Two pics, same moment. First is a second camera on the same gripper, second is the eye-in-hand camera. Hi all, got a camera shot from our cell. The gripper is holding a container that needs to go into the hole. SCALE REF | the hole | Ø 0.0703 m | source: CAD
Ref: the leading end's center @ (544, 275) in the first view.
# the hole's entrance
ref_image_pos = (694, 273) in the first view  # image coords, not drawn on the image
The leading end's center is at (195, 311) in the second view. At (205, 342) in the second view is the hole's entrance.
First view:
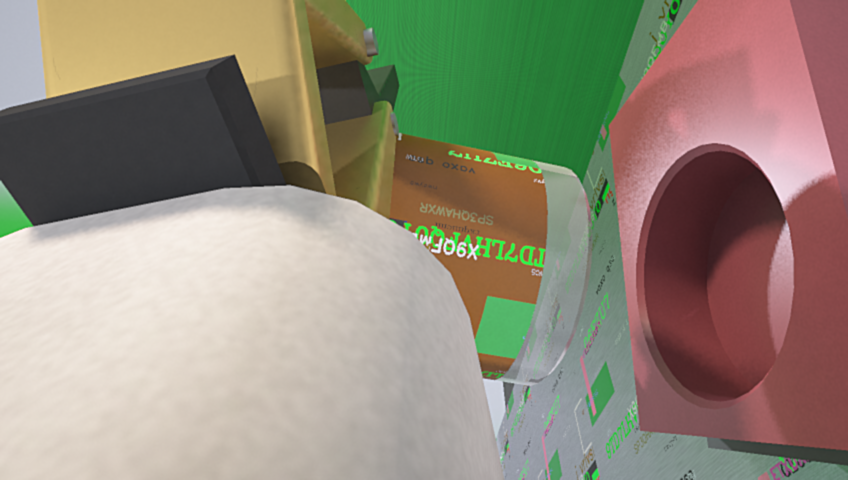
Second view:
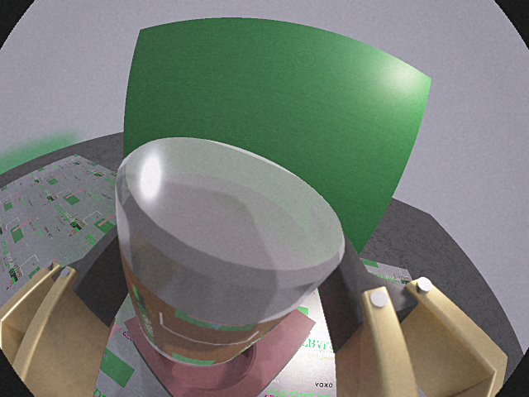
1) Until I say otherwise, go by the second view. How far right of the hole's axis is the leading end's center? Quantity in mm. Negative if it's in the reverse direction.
-5

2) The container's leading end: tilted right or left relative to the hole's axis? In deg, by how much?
left, 9 degrees

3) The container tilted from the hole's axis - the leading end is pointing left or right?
left

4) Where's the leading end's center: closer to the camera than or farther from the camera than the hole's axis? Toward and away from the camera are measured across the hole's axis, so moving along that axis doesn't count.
farther

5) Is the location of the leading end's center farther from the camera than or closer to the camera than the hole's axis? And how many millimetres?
farther, 6 mm

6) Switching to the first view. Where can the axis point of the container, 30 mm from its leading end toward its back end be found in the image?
(447, 257)

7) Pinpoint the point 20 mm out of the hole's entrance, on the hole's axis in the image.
(625, 270)

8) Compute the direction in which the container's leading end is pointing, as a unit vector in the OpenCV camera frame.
[0.98, 0.18, 0.10]

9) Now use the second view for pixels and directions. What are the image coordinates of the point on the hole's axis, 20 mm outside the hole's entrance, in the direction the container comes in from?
(204, 333)

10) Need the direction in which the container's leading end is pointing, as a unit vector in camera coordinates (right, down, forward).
[-0.39, 0.82, 0.42]

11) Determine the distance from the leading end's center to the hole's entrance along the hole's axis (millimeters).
42 mm

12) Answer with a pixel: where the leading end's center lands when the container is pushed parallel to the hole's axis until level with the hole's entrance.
(198, 335)

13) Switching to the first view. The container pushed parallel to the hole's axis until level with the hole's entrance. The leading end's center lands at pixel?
(681, 281)

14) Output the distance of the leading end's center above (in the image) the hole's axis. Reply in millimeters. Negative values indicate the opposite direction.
-2
